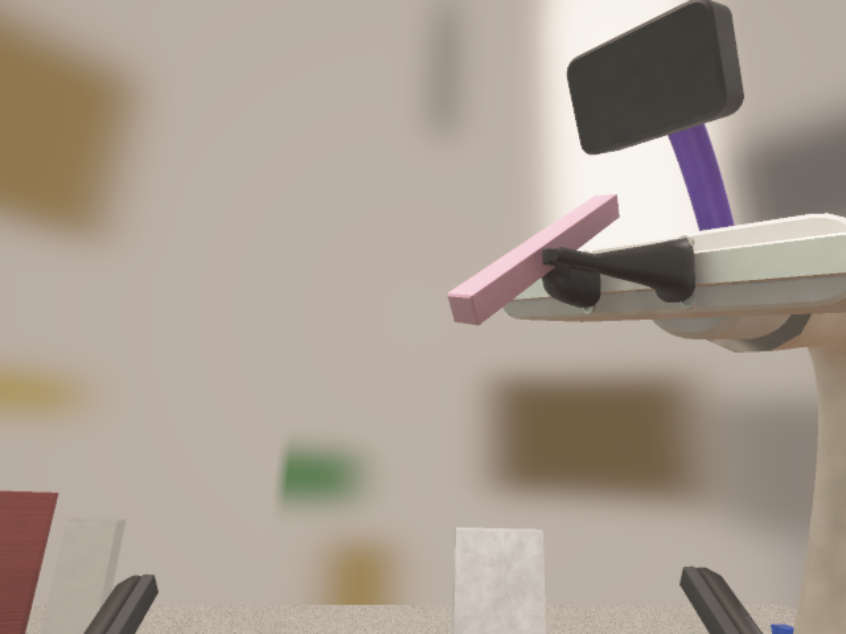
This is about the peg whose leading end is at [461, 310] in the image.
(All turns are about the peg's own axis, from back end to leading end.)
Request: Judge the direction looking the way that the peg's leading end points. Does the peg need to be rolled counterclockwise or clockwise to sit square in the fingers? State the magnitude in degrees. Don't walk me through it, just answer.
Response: 8 degrees clockwise
